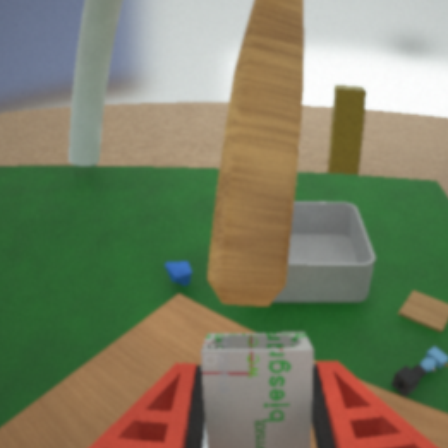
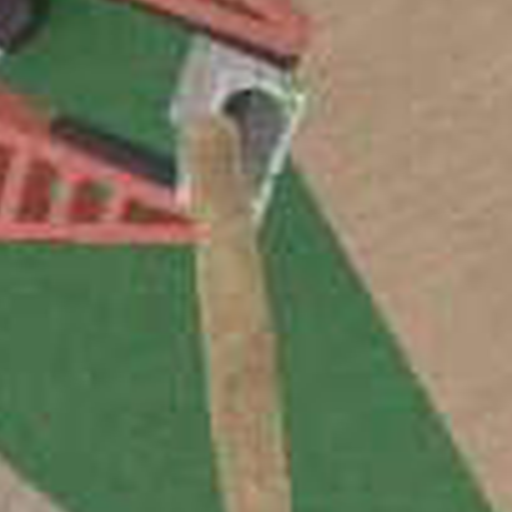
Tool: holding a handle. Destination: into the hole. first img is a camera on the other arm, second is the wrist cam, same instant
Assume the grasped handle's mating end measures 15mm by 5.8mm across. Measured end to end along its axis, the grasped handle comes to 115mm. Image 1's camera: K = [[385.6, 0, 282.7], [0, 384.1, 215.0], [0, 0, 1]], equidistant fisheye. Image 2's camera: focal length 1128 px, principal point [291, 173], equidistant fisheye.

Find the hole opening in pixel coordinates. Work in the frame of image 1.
[256, 341]
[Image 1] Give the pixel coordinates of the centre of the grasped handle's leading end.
[245, 303]
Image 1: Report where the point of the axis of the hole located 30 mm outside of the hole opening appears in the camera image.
[256, 192]
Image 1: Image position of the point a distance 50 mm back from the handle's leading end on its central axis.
[272, 54]
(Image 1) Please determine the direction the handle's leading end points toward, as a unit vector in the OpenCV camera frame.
[-0.10, 0.99, -0.10]
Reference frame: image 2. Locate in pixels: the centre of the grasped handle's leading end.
[211, 149]
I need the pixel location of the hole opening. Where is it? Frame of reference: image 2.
[241, 149]
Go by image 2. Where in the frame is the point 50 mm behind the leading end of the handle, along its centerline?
[245, 413]
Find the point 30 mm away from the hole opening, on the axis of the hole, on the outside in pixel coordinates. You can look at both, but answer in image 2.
[252, 247]
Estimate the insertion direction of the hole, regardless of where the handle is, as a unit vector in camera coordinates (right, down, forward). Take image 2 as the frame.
[-0.08, -0.39, 0.92]
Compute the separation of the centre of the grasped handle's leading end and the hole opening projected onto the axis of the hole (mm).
9.1 mm
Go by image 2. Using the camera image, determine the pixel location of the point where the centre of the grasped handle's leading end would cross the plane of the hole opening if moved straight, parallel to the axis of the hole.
[210, 125]
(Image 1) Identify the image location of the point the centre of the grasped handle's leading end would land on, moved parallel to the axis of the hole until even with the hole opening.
[246, 349]
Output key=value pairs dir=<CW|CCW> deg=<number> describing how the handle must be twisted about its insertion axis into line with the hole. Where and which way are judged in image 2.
dir=CW deg=18
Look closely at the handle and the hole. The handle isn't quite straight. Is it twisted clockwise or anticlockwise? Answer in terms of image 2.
anticlockwise
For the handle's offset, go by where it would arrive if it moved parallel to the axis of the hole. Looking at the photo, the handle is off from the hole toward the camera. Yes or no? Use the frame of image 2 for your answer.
Yes
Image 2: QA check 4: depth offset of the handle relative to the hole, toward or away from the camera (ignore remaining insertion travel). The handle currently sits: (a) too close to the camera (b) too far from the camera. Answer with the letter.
a
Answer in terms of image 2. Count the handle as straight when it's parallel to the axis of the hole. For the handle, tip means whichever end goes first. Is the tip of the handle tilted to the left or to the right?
The tip is tilted to the left.
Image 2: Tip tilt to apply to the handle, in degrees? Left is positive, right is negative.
-2°
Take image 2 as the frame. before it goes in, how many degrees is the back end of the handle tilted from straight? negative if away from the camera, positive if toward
-7°
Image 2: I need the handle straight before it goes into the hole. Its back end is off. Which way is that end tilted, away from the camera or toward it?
Away from the camera.
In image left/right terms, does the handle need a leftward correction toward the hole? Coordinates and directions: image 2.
No
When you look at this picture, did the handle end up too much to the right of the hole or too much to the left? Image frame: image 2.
left
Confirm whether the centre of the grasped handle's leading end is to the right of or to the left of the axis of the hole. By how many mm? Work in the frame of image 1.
left, 2.1 mm
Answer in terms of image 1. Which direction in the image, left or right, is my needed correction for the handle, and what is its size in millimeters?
Right, 2.1 mm
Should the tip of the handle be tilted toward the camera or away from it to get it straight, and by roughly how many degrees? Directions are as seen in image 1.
Away from the camera, 4°
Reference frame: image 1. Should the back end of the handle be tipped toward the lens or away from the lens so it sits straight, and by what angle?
Toward the lens, 4°
